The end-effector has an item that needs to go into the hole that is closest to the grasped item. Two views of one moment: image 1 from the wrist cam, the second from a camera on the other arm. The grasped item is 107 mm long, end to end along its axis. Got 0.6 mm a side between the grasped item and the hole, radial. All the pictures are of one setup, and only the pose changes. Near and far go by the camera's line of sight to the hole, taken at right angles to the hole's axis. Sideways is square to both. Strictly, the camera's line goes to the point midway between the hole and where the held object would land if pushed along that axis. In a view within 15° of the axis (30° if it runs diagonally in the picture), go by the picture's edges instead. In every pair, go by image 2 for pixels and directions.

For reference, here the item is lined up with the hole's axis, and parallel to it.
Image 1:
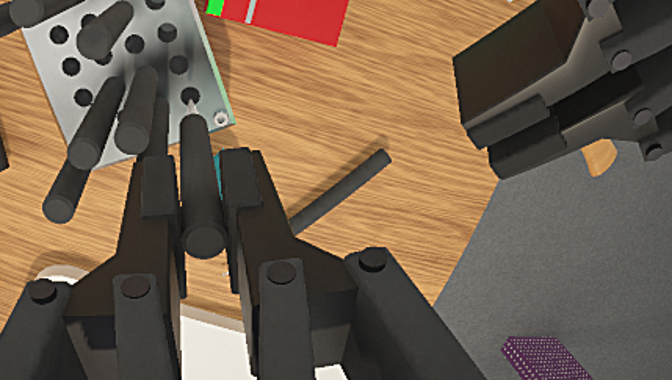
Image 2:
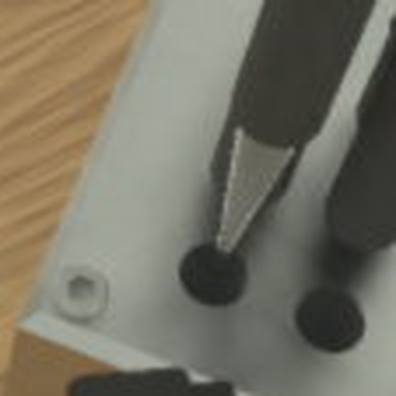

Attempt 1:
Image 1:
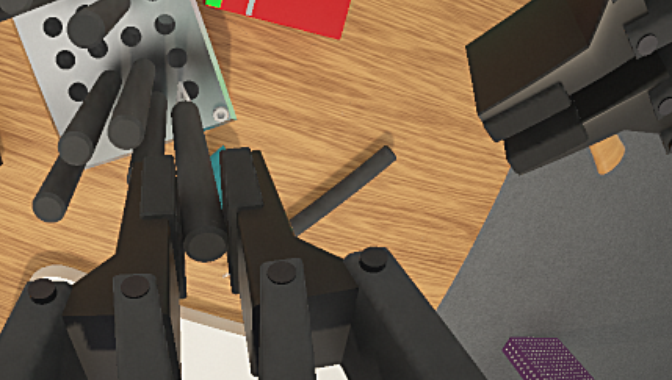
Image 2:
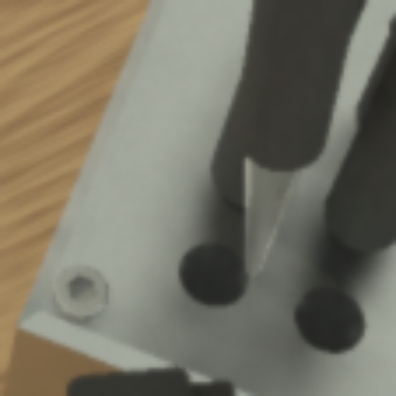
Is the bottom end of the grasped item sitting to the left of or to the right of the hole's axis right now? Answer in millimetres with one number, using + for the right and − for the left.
3.9

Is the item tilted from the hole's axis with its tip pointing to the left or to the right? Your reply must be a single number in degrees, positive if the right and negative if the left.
5

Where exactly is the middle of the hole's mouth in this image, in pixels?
(213, 274)

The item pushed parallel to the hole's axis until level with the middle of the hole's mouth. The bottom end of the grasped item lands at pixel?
(252, 271)

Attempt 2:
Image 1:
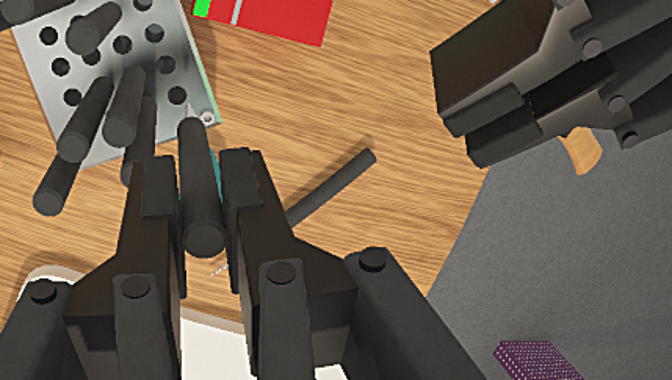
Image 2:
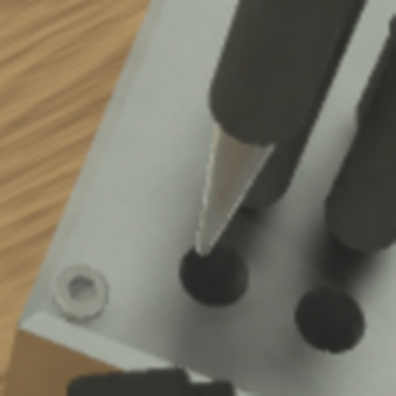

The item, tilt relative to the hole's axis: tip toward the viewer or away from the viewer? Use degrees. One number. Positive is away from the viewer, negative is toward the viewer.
-1

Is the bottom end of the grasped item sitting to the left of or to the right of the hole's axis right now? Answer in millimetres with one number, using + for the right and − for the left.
-2.1

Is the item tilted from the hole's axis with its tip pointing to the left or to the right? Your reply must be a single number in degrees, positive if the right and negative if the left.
0

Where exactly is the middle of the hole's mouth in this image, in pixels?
(213, 274)

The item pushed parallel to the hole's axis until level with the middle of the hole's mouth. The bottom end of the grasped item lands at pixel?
(186, 293)

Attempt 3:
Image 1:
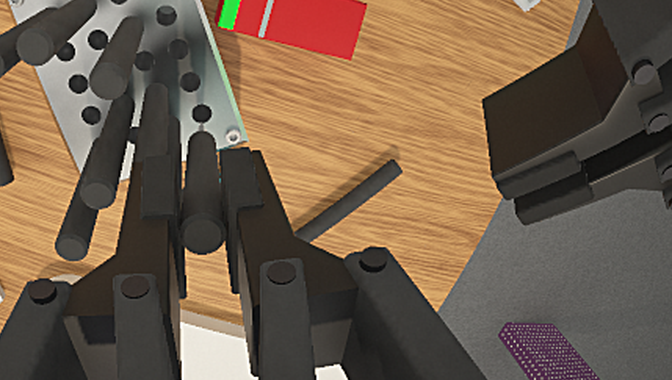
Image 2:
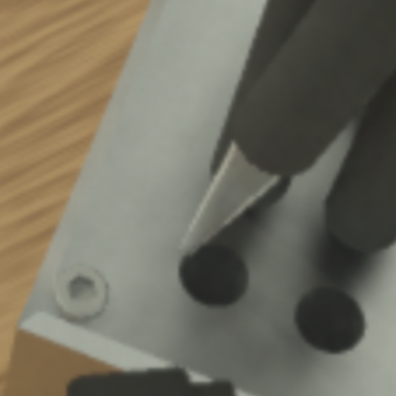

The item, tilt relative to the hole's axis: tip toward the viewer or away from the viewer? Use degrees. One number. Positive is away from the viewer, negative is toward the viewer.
0

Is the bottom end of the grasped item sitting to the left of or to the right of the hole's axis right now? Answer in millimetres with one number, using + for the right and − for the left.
-3.9

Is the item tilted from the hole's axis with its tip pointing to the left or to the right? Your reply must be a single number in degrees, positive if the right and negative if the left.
-9

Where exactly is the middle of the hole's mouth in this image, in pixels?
(213, 274)

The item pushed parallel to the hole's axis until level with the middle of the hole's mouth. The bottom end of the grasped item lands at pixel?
(185, 251)
